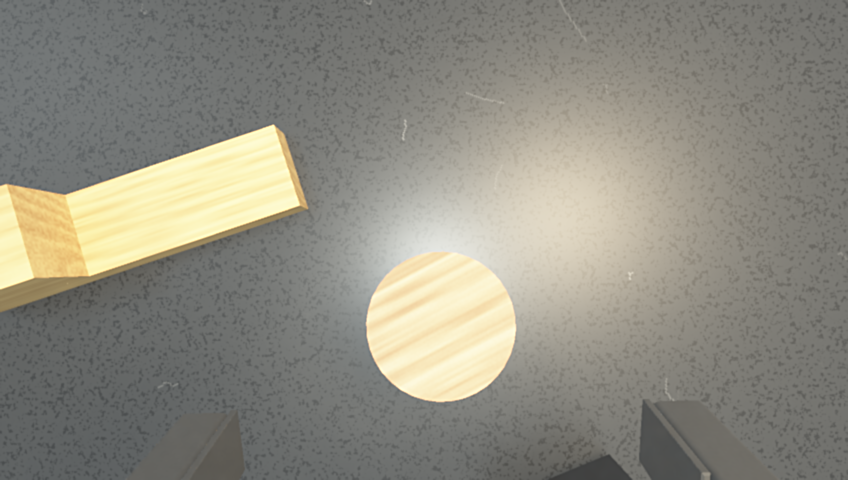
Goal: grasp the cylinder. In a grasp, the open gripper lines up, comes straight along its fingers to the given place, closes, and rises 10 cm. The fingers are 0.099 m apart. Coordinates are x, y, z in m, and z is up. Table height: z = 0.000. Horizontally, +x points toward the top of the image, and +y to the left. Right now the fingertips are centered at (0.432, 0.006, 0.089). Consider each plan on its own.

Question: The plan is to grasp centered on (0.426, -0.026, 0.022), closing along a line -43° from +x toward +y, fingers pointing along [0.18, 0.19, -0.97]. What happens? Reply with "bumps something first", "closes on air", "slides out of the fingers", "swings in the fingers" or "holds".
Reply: closes on air

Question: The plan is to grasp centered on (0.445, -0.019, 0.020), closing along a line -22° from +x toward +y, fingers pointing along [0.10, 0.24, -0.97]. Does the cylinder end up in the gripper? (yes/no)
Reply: no

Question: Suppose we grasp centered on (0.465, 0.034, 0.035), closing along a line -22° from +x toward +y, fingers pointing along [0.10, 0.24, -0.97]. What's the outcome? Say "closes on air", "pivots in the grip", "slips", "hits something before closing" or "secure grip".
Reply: slips

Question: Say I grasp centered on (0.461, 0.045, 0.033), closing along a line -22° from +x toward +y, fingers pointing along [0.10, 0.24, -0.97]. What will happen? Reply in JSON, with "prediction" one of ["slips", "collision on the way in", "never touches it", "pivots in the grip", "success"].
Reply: {"prediction": "never touches it"}

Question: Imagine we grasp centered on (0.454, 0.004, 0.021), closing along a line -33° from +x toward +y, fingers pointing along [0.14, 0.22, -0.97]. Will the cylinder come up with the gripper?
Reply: Yes.

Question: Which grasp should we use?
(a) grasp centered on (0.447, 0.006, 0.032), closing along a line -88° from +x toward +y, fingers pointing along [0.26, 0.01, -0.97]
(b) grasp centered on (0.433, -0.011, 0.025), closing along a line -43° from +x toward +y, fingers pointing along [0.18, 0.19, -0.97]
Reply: (a)

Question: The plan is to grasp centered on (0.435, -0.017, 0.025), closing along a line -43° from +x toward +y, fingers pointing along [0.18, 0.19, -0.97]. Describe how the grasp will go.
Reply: A finger catches its edge, and pushes it aside.
